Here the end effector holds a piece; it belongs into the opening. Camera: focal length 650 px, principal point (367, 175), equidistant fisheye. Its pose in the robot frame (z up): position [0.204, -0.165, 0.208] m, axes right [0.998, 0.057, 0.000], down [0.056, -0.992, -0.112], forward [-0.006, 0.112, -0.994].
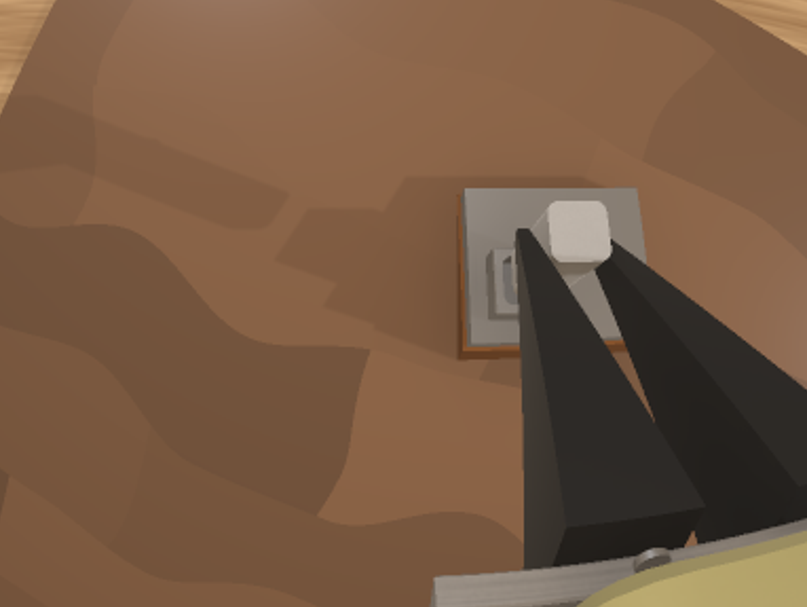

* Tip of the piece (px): (536, 272)
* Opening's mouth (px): (527, 279)
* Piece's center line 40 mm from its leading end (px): (574, 236)
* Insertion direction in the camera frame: [0.00, 0.37, 0.93]
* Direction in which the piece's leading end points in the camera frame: [0.00, 0.37, 0.93]
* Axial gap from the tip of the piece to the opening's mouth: 0.011 m
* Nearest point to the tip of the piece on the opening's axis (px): (535, 272)

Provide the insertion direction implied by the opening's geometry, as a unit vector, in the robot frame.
[0.01, -0.26, -0.97]

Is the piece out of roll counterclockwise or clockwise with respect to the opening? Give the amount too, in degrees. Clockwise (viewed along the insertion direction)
0°

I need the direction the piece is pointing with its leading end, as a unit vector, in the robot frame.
[0.02, -0.26, -0.97]

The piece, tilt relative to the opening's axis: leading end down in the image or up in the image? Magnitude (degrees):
0°

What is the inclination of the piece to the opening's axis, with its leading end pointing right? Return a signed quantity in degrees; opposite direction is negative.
0

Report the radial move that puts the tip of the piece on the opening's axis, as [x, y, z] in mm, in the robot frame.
[-0.3, 0.0, 0.0]
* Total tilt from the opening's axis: 0°
